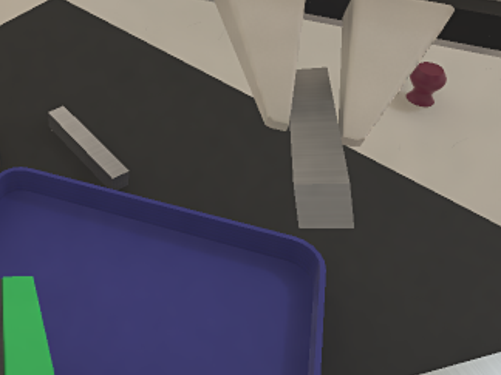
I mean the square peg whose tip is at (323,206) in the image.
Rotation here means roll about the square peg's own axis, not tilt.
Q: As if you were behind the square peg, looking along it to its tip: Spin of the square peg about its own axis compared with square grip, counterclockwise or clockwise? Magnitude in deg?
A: clockwise, 20°
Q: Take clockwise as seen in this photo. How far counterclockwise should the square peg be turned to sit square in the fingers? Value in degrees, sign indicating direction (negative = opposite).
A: -20
